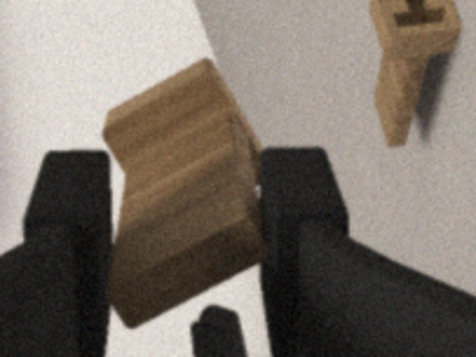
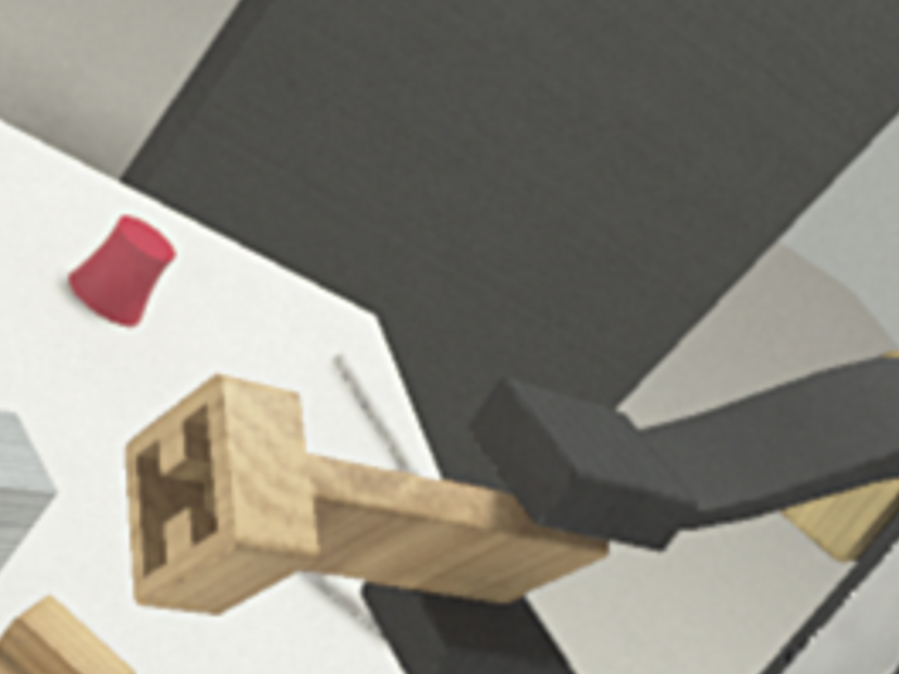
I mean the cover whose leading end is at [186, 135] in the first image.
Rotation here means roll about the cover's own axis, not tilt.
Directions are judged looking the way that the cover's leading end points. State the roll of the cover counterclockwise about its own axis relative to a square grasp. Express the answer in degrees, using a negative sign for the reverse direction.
29
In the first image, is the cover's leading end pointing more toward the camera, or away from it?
away
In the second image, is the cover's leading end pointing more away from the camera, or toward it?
toward
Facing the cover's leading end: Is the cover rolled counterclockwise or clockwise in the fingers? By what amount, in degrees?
clockwise, 29°
